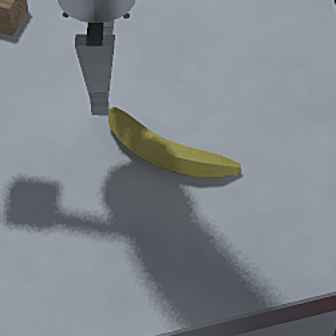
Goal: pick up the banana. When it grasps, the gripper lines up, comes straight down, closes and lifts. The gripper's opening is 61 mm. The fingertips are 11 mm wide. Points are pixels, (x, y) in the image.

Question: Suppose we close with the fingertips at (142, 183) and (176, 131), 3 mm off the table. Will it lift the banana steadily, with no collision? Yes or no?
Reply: Yes
